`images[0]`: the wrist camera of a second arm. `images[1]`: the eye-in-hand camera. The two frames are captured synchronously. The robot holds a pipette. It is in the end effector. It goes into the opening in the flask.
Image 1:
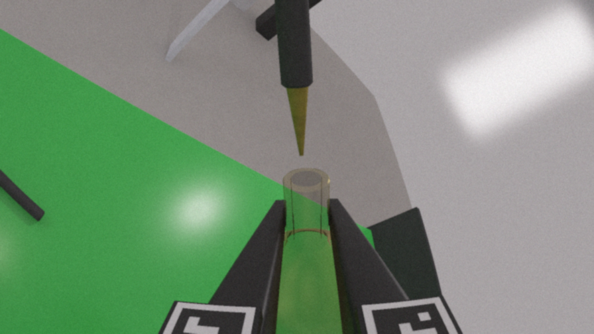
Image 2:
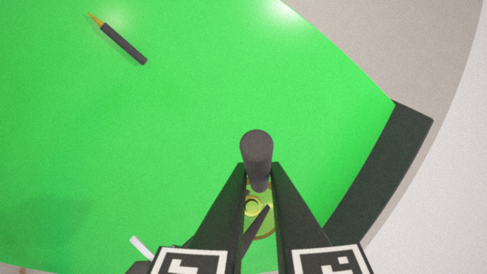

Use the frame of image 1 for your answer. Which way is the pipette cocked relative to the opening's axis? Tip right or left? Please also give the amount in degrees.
2 deg right
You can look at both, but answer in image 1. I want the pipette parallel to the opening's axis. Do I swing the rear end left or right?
right
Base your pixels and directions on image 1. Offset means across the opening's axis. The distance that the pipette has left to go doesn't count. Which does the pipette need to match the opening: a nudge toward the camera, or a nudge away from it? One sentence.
It needs a nudge toward the camera.
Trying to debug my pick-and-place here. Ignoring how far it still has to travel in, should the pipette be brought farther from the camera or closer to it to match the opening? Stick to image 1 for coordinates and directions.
Closer
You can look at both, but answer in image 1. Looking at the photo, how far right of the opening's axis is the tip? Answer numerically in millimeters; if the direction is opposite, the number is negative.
-1.4
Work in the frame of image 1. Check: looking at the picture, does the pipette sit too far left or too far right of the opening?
Too far left
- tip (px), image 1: (301, 155)
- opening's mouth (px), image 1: (306, 178)
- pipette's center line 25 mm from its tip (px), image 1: (297, 89)
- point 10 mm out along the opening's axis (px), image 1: (305, 151)
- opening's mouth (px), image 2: (251, 205)
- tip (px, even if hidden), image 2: (259, 190)
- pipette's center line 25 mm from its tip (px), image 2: (259, 184)
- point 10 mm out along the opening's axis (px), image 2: (250, 205)
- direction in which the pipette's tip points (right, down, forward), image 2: [0.07, 0.34, 0.94]
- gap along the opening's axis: 2.8 mm
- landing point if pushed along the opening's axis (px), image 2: (259, 190)
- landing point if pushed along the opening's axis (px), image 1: (301, 161)
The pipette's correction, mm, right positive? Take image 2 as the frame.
-6.4 mm
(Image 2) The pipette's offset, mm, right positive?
6.4 mm
